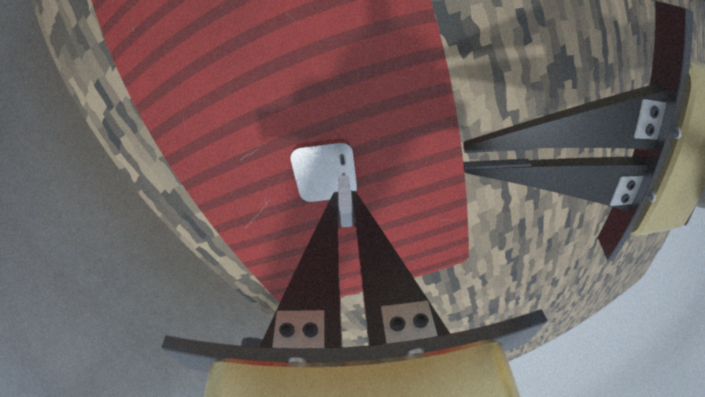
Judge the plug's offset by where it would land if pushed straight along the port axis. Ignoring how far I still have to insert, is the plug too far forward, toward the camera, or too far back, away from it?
It's too far back.
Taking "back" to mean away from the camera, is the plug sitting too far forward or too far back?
too far back
